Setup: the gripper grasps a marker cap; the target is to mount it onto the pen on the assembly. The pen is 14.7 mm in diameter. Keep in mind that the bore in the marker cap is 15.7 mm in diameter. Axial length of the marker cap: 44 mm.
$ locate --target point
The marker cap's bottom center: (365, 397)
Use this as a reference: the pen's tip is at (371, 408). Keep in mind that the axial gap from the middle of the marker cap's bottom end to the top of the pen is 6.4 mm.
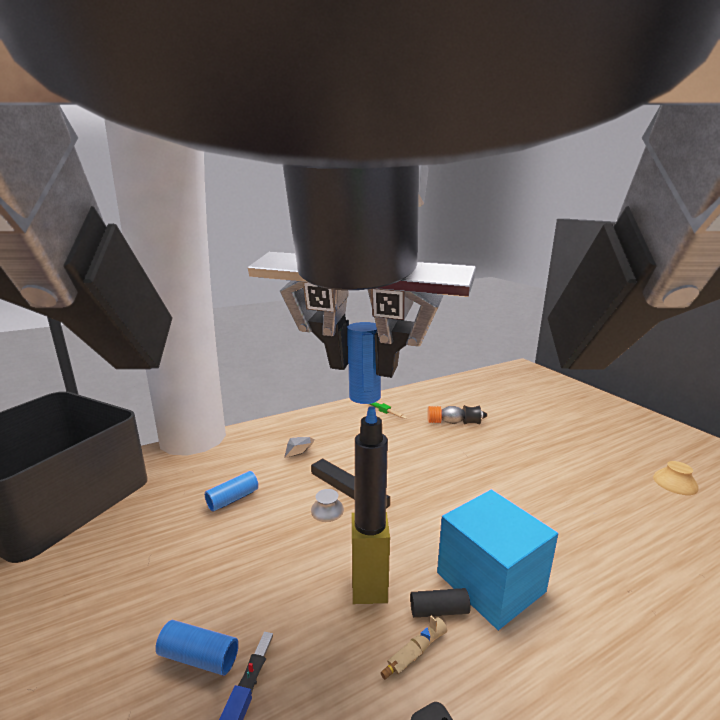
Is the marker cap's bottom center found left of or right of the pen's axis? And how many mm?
Left, 3.9 mm

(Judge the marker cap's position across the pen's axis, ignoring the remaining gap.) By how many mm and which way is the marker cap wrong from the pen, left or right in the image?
3.9 mm left

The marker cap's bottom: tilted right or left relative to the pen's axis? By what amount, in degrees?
Right, 1°

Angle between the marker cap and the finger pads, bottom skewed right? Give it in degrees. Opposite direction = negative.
2

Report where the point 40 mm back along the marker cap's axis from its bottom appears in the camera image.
(364, 334)

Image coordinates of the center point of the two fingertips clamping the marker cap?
(363, 366)

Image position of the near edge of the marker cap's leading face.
(364, 404)

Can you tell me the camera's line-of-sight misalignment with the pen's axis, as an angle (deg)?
63°

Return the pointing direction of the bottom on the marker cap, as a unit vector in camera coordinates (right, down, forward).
[0.02, 0.94, 0.35]

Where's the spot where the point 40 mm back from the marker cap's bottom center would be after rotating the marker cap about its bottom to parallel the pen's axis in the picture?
(365, 334)

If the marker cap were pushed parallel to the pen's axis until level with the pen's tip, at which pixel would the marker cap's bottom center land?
(365, 406)
